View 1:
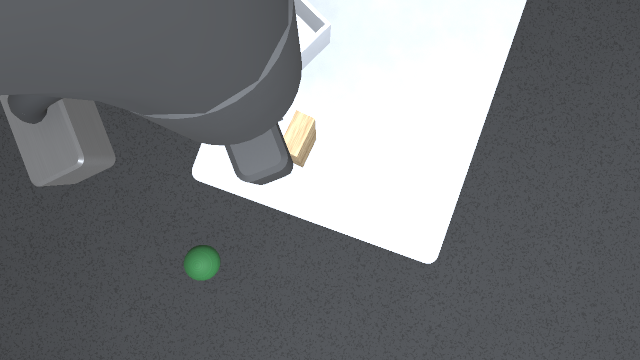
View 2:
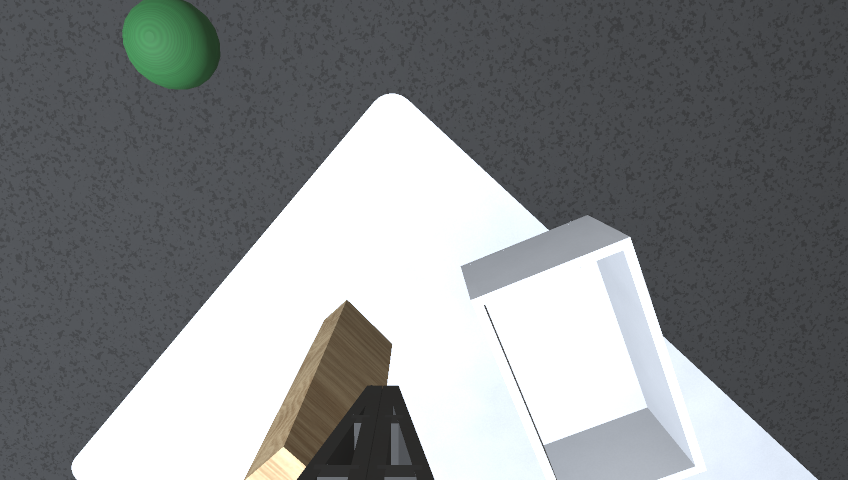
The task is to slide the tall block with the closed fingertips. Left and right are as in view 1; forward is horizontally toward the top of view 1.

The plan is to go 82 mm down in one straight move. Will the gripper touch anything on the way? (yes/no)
yes
